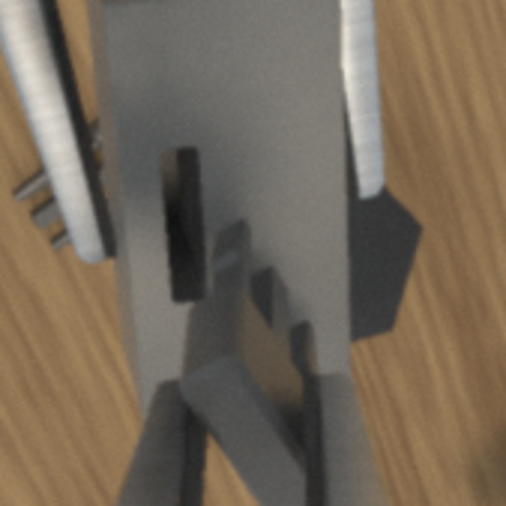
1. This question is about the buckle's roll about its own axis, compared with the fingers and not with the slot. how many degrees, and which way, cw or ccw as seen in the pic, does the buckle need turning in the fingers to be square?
27.5° cw

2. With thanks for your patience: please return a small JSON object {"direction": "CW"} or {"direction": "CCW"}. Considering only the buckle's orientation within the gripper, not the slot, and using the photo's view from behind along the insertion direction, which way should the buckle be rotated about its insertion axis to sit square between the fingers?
{"direction": "CW"}

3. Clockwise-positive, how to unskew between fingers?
+27.5°

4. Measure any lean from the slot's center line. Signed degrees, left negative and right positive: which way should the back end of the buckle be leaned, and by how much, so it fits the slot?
+10.6°

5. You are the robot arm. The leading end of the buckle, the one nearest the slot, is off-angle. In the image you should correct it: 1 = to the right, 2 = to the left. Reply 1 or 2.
2

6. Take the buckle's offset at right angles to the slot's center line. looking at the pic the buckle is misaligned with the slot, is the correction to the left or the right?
to the left

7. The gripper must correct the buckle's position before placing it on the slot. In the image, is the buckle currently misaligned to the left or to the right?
To the right

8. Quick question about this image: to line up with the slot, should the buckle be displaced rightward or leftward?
It should be displaced leftward.

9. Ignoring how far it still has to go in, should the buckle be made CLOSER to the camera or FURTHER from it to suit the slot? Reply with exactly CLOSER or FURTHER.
CLOSER

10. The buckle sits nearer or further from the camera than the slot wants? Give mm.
Further, 10.4 mm.

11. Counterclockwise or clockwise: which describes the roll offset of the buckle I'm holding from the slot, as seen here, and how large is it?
Counterclockwise, 27.3°.

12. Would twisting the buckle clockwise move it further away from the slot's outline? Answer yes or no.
No

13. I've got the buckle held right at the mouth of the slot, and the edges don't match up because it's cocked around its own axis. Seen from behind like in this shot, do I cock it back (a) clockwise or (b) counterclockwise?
a
